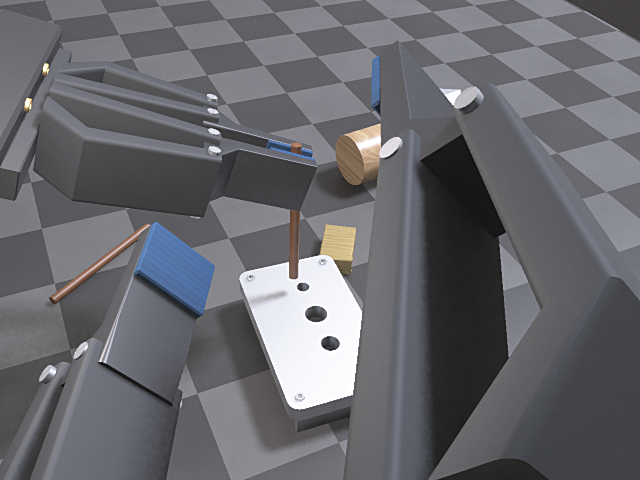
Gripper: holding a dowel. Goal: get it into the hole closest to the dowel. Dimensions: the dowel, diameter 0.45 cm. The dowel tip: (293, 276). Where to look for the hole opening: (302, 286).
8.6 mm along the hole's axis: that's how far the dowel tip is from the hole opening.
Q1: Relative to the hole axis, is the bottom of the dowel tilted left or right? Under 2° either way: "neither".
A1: neither

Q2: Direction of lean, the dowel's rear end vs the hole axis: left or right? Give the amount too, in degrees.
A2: 0°

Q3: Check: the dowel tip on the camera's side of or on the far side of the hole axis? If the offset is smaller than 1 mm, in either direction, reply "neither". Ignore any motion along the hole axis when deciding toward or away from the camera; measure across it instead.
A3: camera's side

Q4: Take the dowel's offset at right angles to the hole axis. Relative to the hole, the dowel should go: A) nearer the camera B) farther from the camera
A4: B

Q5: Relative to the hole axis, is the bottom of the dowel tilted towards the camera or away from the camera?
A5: towards

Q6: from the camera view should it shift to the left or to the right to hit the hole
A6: to the right

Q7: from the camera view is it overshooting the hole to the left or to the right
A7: to the left

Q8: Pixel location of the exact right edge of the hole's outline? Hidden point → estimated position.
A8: (309, 287)

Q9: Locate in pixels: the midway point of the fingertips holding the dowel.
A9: (305, 178)

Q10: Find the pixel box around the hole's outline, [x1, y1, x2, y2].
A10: [296, 282, 309, 291]

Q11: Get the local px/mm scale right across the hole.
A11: 2.1

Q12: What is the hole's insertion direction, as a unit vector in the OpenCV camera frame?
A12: [-0.04, 0.75, 0.66]

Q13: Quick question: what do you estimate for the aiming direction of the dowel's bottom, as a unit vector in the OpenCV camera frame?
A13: [-0.04, 0.82, 0.57]

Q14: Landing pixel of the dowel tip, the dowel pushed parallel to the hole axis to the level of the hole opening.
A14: (293, 289)
